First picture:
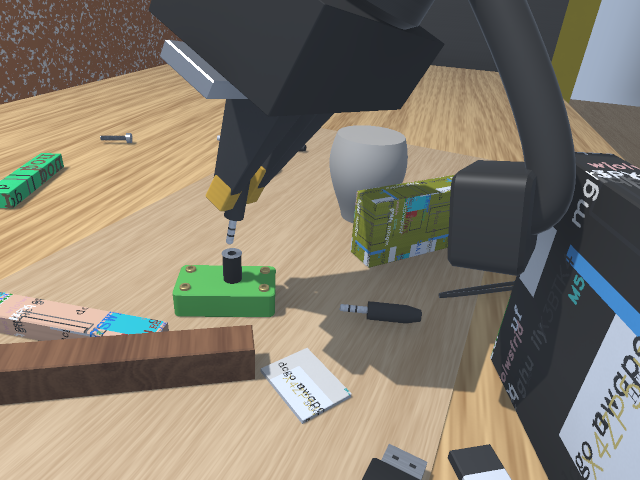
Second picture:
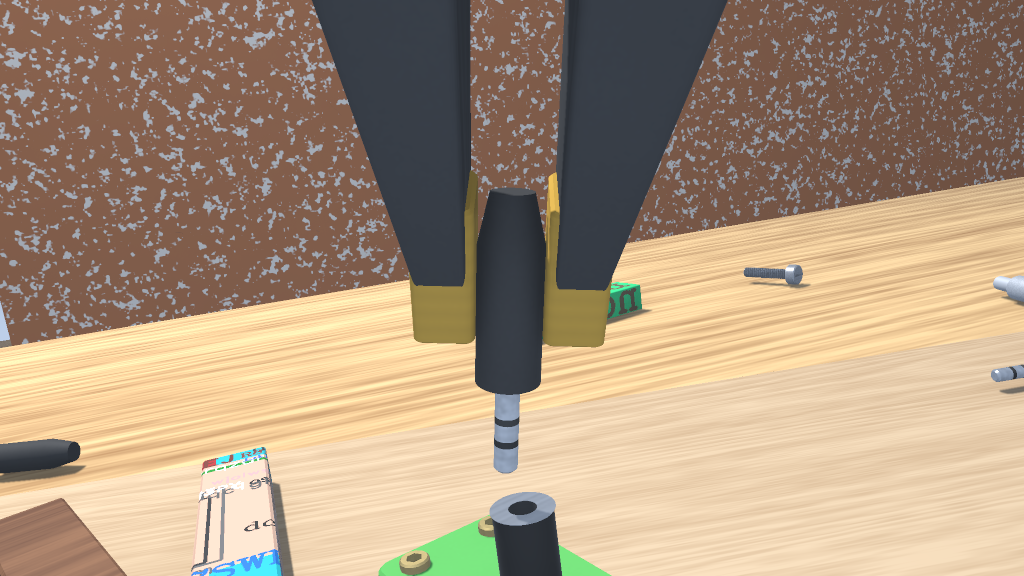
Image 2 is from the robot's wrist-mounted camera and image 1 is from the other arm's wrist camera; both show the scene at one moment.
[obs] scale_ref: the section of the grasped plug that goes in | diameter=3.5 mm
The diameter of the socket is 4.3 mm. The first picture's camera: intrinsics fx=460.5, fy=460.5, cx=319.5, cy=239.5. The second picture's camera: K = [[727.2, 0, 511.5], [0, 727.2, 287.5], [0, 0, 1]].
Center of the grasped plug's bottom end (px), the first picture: [229, 243]
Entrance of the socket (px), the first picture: [231, 253]
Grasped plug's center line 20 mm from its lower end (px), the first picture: [235, 205]
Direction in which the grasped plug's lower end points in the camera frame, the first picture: [-0.23, 0.88, 0.41]
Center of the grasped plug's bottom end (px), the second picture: [505, 469]
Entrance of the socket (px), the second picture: [522, 508]
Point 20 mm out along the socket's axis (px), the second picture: [505, 378]
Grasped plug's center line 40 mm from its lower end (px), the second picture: [512, 195]
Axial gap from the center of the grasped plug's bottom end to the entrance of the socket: 6.5 mm
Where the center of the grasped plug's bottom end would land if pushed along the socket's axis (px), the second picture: [510, 510]
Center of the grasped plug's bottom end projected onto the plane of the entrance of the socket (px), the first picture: [229, 254]
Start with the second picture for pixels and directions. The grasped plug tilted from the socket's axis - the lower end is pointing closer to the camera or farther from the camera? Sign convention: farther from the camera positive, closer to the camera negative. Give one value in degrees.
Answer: +7
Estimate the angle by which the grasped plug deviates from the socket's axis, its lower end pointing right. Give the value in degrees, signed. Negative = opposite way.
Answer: -8
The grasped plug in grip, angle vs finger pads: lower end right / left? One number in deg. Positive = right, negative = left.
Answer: 0
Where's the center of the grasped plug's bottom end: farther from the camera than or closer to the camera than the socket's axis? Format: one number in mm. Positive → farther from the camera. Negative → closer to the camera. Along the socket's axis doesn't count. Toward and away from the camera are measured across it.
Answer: -0.1
